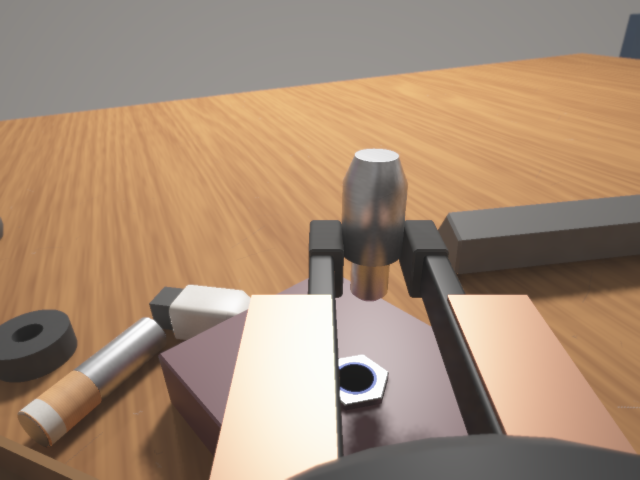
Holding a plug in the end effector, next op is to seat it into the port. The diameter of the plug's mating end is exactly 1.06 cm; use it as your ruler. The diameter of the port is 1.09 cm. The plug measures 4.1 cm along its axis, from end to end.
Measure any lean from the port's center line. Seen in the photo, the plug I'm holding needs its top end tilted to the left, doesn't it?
Yes
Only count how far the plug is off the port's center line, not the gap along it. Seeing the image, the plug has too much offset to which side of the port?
The right
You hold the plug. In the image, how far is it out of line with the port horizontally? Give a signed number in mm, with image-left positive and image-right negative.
-3.7 mm
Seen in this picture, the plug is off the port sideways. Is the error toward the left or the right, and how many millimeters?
Toward the right, 3.7 mm
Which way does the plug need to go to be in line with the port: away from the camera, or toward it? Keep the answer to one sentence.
It needs to go toward the camera.
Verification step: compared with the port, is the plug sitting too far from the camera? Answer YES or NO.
YES
